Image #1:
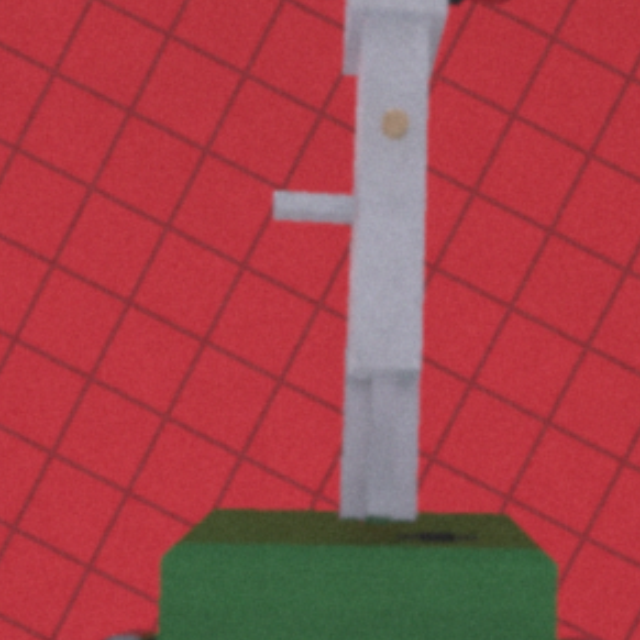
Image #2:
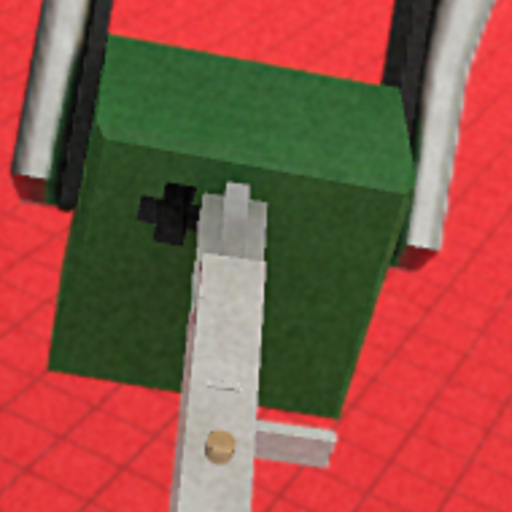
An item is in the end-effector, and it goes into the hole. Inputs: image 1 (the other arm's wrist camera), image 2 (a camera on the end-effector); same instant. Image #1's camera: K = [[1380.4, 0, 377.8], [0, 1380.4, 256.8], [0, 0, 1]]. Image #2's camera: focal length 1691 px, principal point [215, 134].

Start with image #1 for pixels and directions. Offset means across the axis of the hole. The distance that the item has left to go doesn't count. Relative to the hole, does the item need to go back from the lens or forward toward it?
Back from the lens, 3 mm.
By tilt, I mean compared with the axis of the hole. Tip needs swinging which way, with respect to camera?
Away from the camera.
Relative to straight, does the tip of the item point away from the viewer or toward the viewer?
toward
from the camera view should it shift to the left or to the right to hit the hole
to the right
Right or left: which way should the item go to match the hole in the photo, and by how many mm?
Right, 4 mm
